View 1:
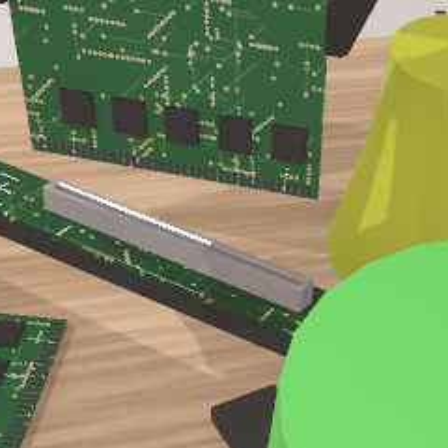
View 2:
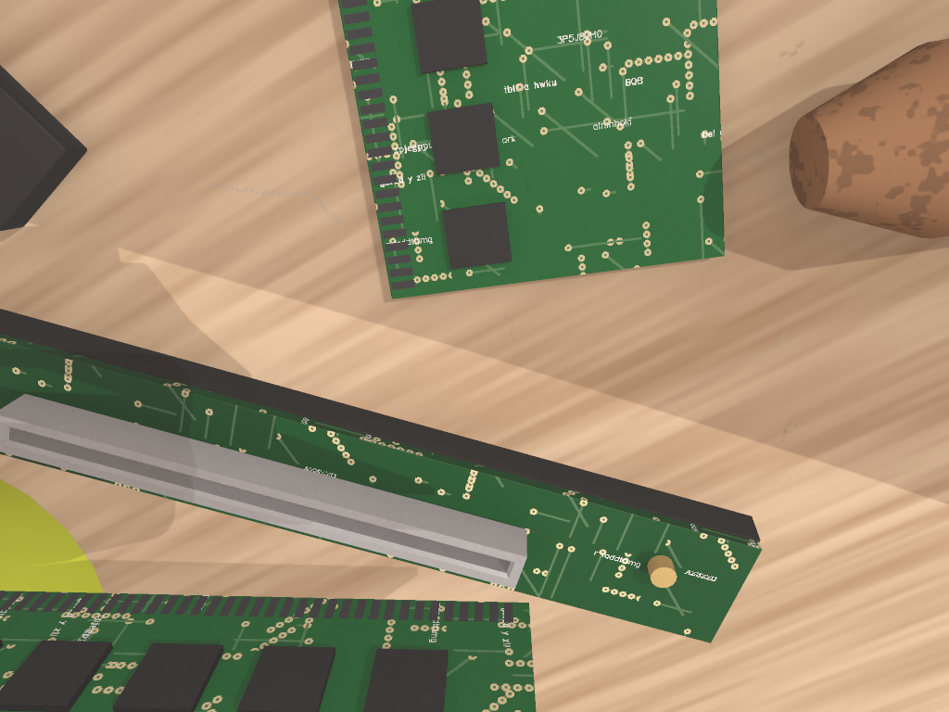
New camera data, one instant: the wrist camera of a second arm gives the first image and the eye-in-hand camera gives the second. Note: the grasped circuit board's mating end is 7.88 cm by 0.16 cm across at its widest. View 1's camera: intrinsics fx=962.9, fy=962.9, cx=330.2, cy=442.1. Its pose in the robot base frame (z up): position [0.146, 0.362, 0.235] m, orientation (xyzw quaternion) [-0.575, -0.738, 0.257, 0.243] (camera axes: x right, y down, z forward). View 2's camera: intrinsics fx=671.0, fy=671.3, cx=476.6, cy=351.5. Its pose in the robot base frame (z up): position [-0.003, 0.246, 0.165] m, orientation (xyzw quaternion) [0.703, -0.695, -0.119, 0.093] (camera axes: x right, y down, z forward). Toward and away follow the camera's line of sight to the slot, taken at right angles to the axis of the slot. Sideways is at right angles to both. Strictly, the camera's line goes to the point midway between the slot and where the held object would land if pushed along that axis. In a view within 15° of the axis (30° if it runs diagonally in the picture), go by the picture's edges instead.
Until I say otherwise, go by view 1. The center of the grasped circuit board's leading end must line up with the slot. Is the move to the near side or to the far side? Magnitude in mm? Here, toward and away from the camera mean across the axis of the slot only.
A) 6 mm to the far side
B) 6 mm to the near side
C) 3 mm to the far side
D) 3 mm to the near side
B
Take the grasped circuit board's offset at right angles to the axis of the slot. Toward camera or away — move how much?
6 mm toward the camera.
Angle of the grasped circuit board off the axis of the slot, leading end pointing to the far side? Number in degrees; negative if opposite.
0.4
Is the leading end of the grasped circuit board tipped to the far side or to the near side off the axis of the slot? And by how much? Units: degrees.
far side, 0.4°
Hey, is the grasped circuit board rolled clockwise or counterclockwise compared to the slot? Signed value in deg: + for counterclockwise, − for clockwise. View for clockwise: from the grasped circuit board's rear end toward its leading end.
15.4
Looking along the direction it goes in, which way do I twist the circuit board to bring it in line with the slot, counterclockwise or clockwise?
Twist it 15.4° clockwise.
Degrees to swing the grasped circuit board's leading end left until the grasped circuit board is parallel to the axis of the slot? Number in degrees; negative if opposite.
2.2
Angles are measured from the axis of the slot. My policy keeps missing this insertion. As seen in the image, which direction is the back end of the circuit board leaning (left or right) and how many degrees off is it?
Left, 2.2 degrees
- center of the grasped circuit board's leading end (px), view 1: (173, 173)
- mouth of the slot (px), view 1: (173, 231)
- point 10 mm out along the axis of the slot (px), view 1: (172, 198)
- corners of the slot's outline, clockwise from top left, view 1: (56, 187), (61, 184), (299, 278), (295, 283)
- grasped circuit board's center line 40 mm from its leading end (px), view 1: (165, 21)
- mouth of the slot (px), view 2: (262, 503)
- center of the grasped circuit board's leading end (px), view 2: (244, 599)
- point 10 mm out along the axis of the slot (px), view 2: (236, 545)
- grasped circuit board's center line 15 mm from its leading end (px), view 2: (200, 688)
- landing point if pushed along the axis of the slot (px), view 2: (278, 537)
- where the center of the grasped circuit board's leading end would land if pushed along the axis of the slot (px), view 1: (174, 218)
